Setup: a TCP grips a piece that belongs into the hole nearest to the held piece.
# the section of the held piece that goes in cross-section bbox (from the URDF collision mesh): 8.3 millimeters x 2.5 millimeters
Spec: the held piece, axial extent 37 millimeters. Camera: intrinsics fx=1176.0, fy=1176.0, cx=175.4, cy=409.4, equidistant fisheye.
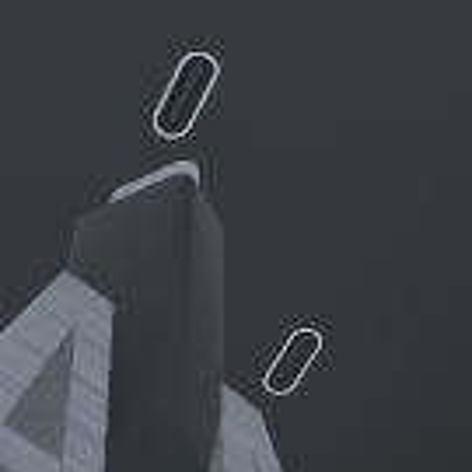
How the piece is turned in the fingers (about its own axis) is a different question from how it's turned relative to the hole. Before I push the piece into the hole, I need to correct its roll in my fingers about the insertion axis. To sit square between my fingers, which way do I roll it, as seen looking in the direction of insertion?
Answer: Counterclockwise
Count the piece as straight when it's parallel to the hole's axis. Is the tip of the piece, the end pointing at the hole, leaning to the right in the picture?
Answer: Yes
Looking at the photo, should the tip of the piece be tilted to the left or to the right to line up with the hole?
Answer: To the left.
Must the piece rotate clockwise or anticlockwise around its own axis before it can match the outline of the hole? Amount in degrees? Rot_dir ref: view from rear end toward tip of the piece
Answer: 38 degrees anticlockwise
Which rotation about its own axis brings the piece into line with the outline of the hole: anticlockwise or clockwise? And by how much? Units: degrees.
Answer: 38 degrees anticlockwise
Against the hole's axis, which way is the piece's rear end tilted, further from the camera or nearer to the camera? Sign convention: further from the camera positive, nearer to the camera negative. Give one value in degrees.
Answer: -1
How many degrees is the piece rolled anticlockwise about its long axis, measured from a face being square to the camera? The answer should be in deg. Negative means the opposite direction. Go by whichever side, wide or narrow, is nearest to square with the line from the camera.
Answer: 34
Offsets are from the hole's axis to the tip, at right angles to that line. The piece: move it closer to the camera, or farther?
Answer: Closer
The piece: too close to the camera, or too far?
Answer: Too far
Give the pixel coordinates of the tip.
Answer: (155, 185)
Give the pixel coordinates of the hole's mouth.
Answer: (185, 95)
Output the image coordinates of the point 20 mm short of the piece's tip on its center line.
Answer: (141, 314)
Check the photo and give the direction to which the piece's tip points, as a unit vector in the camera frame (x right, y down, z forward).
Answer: [0.04, -0.63, 0.78]
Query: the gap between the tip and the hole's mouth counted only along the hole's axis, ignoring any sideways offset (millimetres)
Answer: 12
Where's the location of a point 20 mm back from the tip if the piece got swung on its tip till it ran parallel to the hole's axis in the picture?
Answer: (151, 318)
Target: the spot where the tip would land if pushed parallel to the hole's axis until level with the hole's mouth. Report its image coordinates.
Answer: (156, 125)
